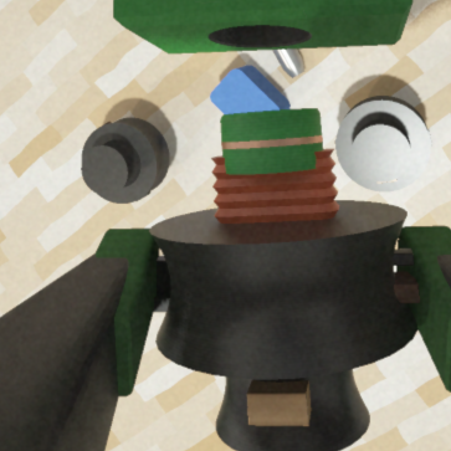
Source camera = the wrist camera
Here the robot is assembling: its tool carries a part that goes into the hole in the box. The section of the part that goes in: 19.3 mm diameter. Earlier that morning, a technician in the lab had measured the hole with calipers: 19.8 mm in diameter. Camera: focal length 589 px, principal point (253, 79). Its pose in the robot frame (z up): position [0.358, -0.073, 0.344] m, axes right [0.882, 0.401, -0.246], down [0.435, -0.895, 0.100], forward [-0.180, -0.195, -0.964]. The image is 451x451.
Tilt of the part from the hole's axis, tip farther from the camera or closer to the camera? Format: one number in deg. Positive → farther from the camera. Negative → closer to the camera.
-4
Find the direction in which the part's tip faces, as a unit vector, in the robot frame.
[-0.51, 0.85, -0.16]
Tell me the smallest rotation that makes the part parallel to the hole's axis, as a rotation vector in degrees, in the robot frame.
[-4, -3, -2]
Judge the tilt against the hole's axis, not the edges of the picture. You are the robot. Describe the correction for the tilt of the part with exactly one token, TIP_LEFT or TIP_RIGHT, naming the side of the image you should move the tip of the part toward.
TIP_RIGHT
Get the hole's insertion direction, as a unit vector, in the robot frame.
[-0.46, 0.85, -0.24]
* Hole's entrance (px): (259, 37)
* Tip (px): (269, 111)
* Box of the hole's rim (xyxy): [210, 25, 309, 47]
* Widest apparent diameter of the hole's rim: 99 px
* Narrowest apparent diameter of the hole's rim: 22 px
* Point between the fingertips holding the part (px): (278, 257)
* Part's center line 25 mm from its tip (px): (279, 244)
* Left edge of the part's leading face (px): (222, 115)
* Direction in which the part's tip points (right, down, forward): [-0.07, -0.99, 0.08]
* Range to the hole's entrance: 11.8 cm
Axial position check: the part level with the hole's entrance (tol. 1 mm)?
No
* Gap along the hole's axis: 15.1 mm
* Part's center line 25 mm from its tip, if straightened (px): (271, 246)
